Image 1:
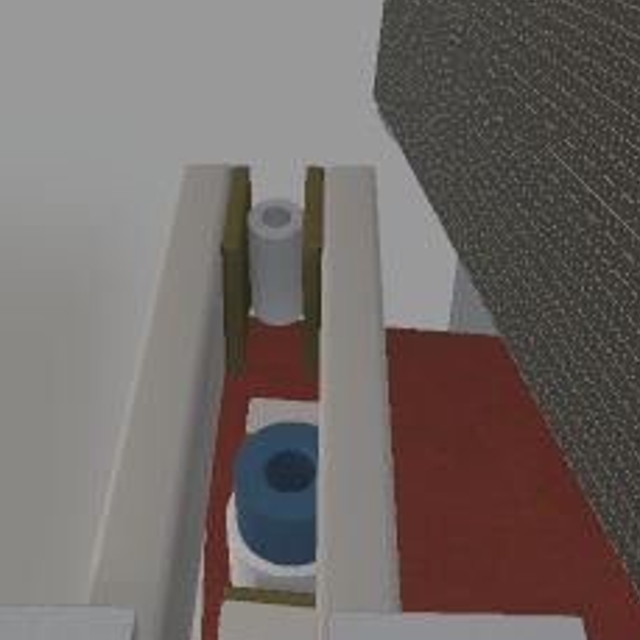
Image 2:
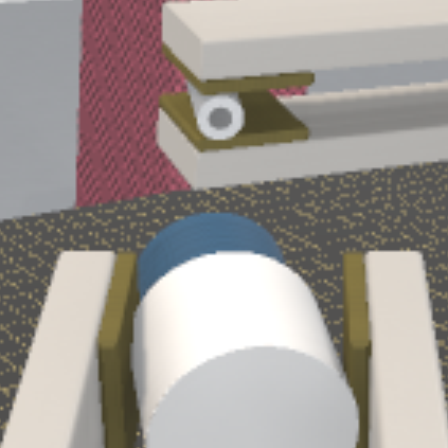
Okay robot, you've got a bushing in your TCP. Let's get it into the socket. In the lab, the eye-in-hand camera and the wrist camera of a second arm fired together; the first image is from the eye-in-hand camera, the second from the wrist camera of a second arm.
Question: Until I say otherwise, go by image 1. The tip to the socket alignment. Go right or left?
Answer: right

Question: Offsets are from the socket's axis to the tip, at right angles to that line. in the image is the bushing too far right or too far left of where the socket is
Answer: too far left
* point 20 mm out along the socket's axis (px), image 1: [288, 379]
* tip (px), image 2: [220, 118]
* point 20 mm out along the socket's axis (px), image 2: [186, 197]
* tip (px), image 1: [279, 304]
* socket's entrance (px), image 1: [290, 469]

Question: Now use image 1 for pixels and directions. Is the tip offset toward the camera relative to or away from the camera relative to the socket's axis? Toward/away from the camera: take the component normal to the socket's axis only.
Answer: toward

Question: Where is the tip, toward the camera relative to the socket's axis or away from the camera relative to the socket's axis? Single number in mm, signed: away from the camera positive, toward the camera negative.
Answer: -7.5
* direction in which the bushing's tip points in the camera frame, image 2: [0.16, 0.41, -0.90]
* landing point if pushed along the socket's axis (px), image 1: [286, 515]
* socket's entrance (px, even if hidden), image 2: [209, 280]
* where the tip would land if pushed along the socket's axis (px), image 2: [278, 275]
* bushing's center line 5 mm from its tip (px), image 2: [215, 104]
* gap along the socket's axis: 43.0 mm
